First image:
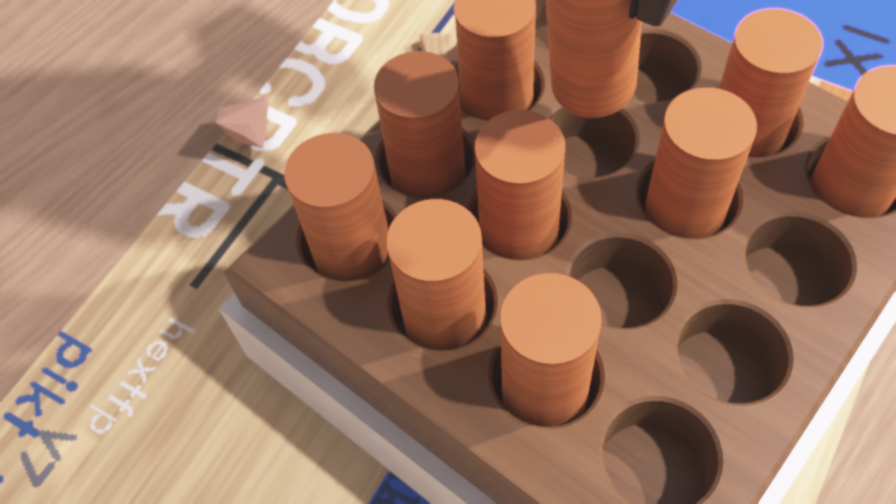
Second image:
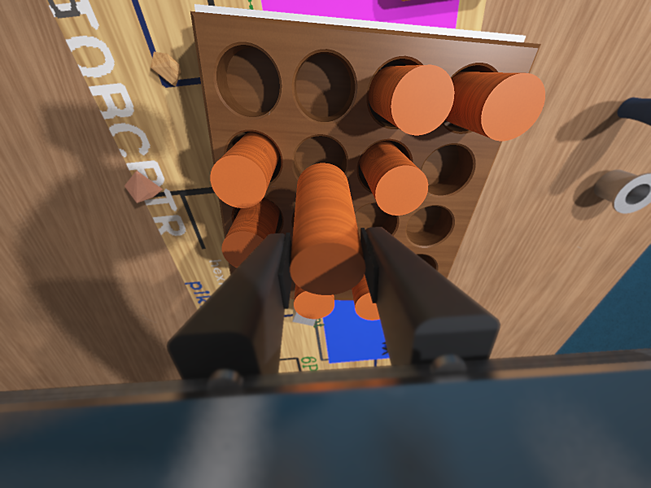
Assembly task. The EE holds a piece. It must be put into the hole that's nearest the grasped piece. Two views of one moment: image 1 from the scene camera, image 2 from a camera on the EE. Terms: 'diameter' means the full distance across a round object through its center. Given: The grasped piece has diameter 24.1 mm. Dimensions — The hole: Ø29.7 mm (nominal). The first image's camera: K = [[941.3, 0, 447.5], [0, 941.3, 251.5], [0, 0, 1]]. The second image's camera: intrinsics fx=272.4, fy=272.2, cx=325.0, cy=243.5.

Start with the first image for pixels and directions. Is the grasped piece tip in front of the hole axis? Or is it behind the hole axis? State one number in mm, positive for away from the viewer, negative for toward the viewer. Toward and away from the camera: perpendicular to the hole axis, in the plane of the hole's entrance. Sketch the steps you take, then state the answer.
The first image: tip at [593, 81], hole at [588, 136]
The second image: tip at [322, 187], hole at [320, 164]
Let g be the gap along the axis, d the offset away from the first image's camera, and s the offset to the right in the first image
s ≈ -0.5 mm
In the first image it looks 15.8 mm out along the axis: 0.6 g + 0.8 d = 15.8
In the second image it looks 10.4 mm out along the axis: 0.28 g - 0.89 d - 0.36 s = 10.4
Solving: g = 29.3 mm, d = -2.3 mm
Answer: -2.3
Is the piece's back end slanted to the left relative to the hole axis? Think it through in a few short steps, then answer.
Tip at [593, 81]
30 mm back along its center line: [594, 16]
If it were straight, that would be at [602, 5]
The difference has a component of 6.8 px to the left
At about 3.91 px/mm, that's 6.8 / 3.91 = 1.7 mm
Its back end leans asin(1.7 / 30) = 3° that way, so its tip points to the right
Answer: Yes
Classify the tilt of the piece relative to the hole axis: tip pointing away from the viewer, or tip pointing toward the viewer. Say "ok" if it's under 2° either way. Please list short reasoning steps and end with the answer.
If it were straight, the piece would be seen about 40° from end-on
It's seen about 33° from end-on
Its back end leans 40 - 33 = 7° toward the viewer, so its tip points away from the viewer
Answer: Away
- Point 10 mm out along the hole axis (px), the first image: [590, 116]
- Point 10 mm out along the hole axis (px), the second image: [320, 170]
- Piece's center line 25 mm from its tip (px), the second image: [324, 218]
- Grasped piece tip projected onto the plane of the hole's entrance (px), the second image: [321, 168]
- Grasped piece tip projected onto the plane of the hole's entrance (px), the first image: [586, 142]
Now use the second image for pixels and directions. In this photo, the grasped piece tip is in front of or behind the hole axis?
Behind
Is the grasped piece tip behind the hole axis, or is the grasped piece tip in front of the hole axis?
Behind
